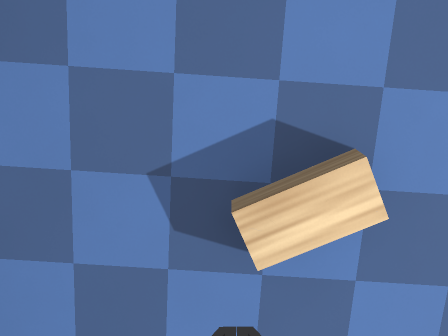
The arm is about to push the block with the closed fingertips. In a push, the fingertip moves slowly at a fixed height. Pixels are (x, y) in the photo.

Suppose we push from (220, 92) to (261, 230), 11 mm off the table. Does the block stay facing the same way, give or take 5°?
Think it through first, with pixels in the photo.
In the photo, it goes mostly down.
The center of mass is at (306, 209).
The push's line passes left of the center of mass.
Pushing down, left of the center of mass, turns it counterclockwise.
Answer: No
